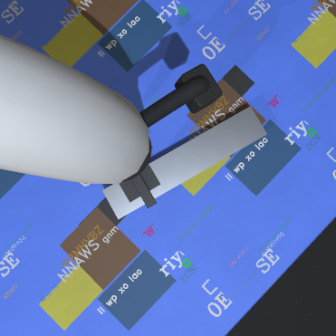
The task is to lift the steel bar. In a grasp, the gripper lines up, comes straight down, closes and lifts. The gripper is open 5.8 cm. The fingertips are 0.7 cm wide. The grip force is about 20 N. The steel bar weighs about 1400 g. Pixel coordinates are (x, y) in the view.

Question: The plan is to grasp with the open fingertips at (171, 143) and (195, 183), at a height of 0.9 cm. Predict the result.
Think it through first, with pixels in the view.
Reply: Way in: clear.
The fingers overlap it by 1.2 cm from their tips.
Width at the pads: 3.9 cm
Once gripped, the pads press on it head-on.
Weight: about 1400 g
Center of mass: (184, 162), 0.2 cm horizontally from the middle of where it's gripped
The pads can hold that.
Answer: It's held firmly, and lifts cleanly.
